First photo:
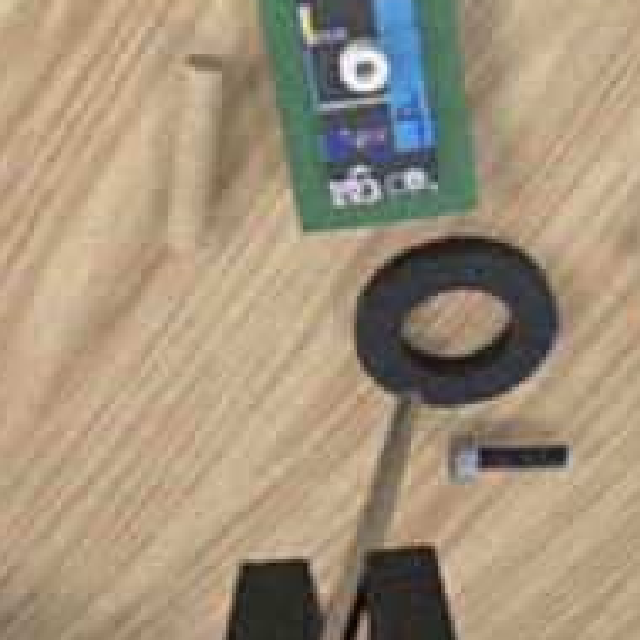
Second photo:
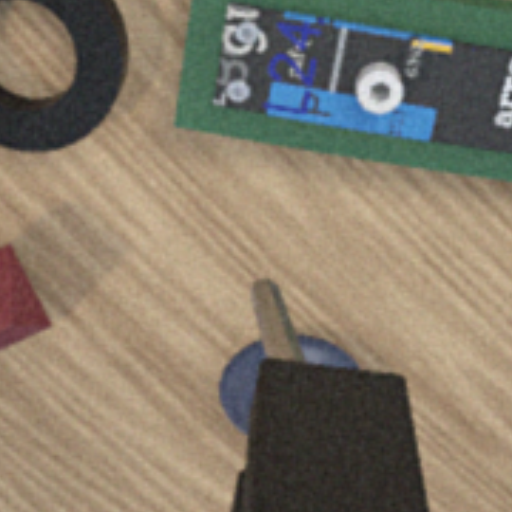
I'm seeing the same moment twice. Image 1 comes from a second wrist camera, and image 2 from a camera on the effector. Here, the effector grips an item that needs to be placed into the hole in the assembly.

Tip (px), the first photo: (409,398)
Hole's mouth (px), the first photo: (365,71)
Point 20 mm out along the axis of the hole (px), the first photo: (369,110)
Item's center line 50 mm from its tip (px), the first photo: (347,606)
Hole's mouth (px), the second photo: (380,93)
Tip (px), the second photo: (263,290)
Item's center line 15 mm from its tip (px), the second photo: (278,336)
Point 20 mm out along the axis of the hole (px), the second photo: (385,127)
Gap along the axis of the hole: 86 mm
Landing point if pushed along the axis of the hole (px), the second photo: (288,79)
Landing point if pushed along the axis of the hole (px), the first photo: (380,152)
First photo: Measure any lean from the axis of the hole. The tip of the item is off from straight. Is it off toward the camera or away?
away
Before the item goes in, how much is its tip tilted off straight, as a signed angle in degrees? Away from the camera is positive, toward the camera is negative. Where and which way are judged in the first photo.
+9°
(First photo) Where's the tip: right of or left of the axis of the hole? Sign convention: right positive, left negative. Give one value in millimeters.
1
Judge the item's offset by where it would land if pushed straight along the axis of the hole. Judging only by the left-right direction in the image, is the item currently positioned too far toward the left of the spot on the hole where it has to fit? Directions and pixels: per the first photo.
No
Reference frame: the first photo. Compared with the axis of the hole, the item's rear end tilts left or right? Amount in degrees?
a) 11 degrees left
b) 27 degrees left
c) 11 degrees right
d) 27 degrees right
a
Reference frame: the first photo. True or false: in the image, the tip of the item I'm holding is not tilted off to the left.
True
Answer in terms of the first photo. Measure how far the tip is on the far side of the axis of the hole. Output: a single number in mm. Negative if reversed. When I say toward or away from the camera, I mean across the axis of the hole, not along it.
21
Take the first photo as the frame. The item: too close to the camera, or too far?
Too far
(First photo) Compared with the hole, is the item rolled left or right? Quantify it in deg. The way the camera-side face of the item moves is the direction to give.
Can't tell exactly from this view: somewhere between 19 degrees left and 18 degrees right. I'd look again from closer, or from another side.
